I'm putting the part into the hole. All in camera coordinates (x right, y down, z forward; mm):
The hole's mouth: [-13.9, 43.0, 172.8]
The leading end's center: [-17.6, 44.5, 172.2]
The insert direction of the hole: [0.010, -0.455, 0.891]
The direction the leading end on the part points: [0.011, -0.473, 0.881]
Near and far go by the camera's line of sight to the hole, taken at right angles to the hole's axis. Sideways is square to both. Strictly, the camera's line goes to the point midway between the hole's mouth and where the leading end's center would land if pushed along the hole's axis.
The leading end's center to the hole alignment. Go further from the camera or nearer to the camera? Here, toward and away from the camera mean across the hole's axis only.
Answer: nearer
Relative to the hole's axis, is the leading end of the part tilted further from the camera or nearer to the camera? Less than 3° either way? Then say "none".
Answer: none
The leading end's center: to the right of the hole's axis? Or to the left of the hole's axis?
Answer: left
